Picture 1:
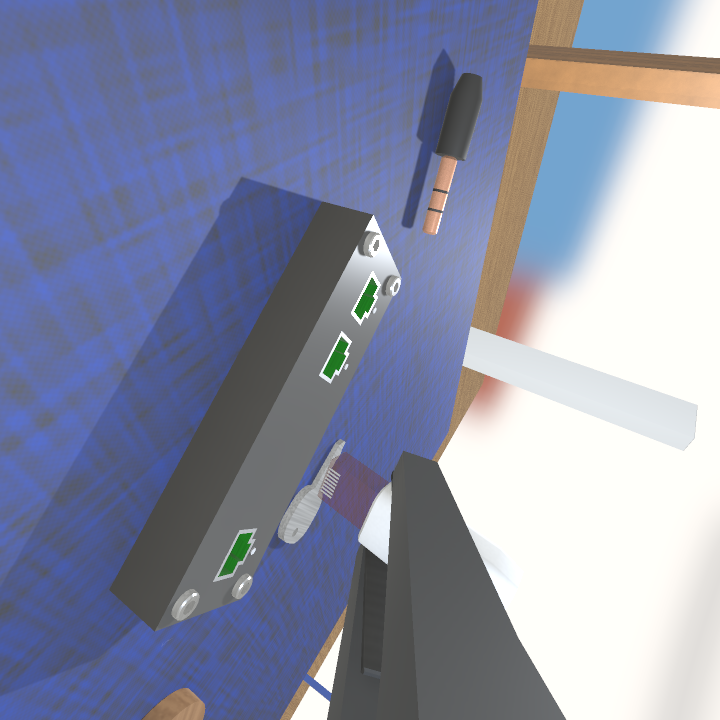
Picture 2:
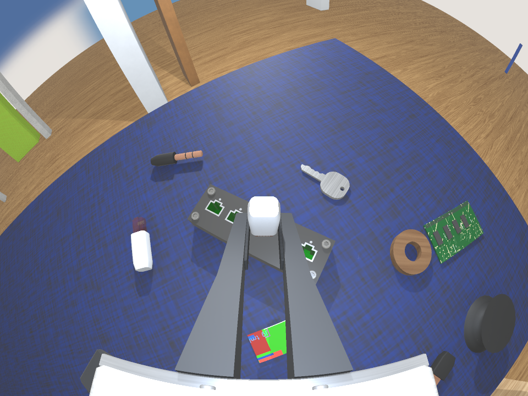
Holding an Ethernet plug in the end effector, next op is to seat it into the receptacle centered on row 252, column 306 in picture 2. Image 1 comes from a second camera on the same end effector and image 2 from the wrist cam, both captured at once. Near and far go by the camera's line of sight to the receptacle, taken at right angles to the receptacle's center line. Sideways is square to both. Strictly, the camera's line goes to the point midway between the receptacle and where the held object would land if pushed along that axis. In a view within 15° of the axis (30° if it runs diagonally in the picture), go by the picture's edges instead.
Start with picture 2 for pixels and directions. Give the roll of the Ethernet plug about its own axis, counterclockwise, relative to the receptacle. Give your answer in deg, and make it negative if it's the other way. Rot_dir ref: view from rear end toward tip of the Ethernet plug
28

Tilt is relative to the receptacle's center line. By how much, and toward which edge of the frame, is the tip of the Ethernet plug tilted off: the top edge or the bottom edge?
3° toward the top edge

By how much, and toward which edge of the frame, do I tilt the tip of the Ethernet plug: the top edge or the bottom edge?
3° toward the bottom edge

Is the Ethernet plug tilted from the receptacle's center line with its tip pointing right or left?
Left

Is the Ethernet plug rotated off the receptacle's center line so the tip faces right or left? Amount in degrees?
Left, 6°

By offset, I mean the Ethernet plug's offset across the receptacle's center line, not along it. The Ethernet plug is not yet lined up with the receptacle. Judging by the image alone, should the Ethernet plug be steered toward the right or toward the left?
Toward the right

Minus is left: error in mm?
-29 mm

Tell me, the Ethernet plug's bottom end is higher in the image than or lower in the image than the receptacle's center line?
Higher
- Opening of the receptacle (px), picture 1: [235, 553]
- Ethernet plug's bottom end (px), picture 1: [330, 473]
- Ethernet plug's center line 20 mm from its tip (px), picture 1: [394, 520]
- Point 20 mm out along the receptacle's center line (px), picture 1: [294, 596]
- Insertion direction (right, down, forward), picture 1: [-0.85, -0.36, 0.39]
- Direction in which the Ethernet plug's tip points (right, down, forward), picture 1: [-0.79, -0.46, 0.41]
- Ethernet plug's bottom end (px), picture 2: [264, 231]
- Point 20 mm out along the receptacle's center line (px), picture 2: [308, 245]
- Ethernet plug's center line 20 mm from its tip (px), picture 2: [264, 223]
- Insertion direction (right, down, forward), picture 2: [0.10, 0.43, 0.90]
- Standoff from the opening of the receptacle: 15 mm
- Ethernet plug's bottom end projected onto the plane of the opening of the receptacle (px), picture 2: [266, 238]
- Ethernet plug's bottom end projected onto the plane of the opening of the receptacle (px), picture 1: [284, 447]
